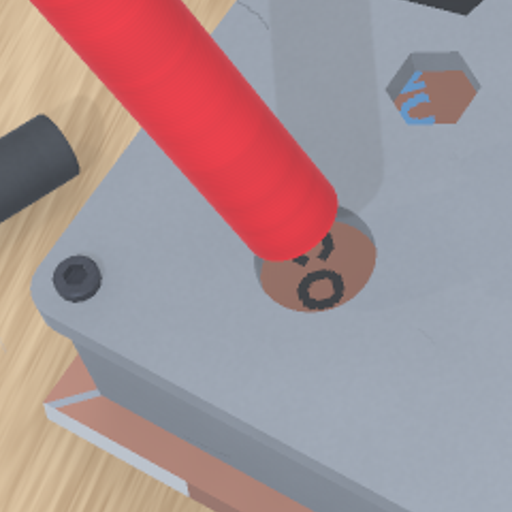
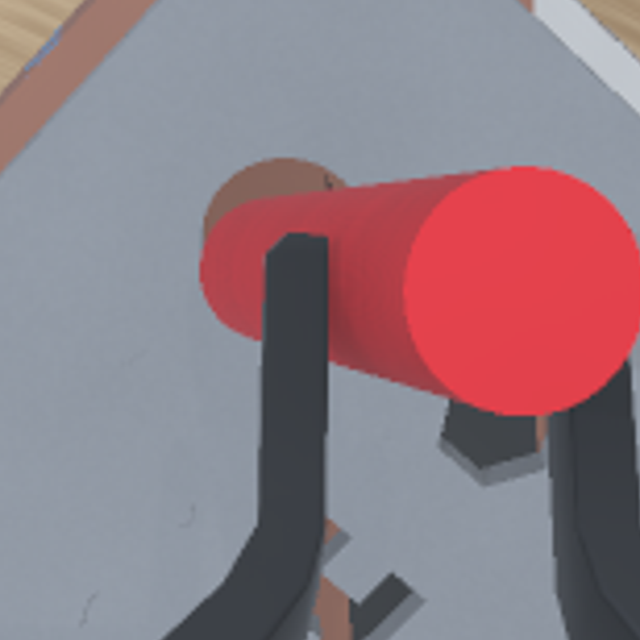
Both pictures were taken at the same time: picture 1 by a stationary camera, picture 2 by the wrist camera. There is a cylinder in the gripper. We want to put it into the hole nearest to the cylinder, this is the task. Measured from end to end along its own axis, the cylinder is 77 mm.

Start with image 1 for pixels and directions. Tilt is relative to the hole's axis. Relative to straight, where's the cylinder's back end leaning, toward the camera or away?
It's leaning away from the camera.
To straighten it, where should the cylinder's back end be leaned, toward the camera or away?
It should be leaned toward the camera.
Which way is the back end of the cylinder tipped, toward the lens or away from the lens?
Away from the lens
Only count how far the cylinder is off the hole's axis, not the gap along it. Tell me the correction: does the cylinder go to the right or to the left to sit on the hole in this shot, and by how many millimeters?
To the right, 1 millimeter
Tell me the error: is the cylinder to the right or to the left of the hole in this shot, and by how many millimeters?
To the left, 1 millimeter
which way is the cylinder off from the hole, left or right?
left
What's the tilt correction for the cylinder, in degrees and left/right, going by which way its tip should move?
15° left
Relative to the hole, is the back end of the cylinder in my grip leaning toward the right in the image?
No
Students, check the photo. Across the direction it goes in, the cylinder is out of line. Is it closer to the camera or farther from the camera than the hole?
Closer
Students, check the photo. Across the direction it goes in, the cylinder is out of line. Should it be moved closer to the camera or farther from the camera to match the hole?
Farther
